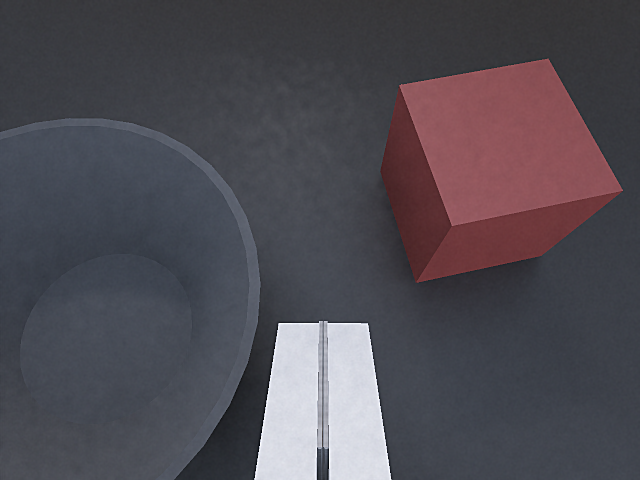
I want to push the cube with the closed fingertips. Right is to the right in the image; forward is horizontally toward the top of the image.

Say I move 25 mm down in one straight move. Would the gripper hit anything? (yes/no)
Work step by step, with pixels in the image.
Path of the gripper's tip: (323, 345) to (323, 358)
Height above the table: 50 mm to 25 mm
Nothing is in the way.
Answer: no

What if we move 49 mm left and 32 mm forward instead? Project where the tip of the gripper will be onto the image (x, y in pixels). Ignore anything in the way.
(178, 250)

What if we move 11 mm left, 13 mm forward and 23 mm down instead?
(294, 321)
